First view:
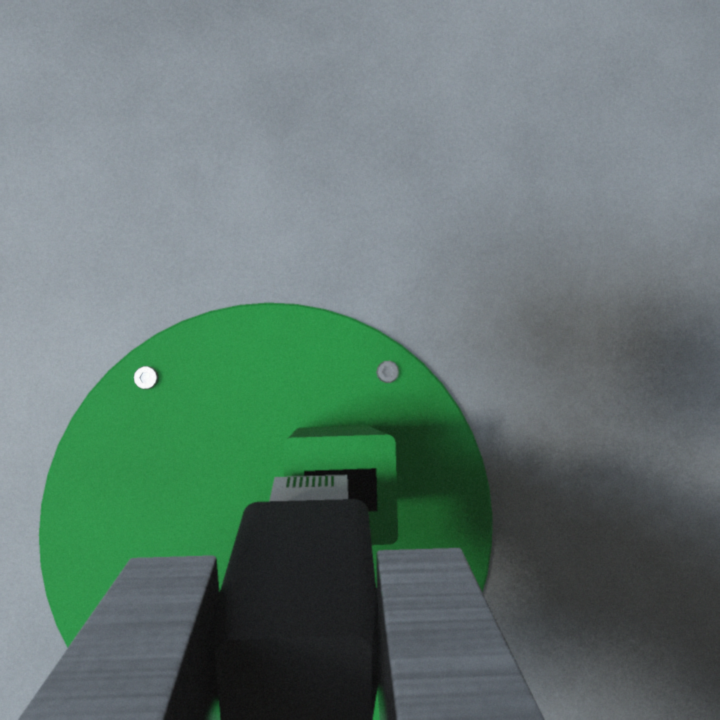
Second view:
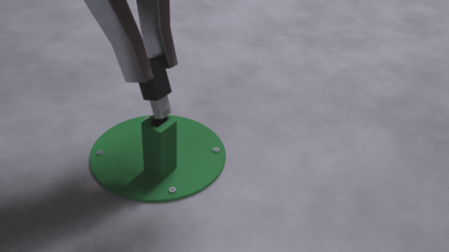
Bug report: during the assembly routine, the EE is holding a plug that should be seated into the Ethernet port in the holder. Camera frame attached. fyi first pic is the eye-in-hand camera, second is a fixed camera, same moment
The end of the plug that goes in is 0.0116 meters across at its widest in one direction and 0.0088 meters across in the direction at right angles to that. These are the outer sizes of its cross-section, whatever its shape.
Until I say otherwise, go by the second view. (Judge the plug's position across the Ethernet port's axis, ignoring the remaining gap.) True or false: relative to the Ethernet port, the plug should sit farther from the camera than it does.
False
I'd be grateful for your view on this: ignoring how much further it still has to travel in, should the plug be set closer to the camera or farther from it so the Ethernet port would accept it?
closer
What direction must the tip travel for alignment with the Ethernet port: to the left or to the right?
Left
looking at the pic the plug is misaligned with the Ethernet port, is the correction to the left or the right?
to the left
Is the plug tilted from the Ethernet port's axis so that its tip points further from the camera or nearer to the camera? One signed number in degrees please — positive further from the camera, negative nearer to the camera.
-14
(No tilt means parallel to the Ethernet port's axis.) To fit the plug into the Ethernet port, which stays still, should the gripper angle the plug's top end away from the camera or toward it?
Angle the top end 14 degrees toward the camera.
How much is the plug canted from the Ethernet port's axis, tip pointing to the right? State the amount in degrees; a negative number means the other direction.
13
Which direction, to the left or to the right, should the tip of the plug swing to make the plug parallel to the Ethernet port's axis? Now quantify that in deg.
Left, 13°
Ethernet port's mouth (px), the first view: (340, 491)
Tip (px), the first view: (311, 494)
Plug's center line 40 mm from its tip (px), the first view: (295, 688)
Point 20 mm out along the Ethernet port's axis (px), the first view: (346, 512)
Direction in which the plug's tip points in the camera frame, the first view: [-0.04, -0.26, 0.96]
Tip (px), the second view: (163, 115)
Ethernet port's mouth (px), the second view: (159, 121)
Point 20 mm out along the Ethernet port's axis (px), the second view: (158, 98)
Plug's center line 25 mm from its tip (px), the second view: (154, 82)
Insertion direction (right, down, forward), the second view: [-0.06, 0.81, 0.58]
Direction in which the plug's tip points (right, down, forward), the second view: [0.20, 0.90, 0.39]
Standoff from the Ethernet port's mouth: 2.9 mm
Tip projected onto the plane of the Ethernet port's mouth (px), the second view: (163, 118)
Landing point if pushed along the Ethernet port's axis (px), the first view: (311, 491)
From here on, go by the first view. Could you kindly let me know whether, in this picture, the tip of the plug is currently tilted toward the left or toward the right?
The tip is tilted toward the right.
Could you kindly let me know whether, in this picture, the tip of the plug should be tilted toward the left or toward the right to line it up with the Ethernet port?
The tip should be tilted toward the left.
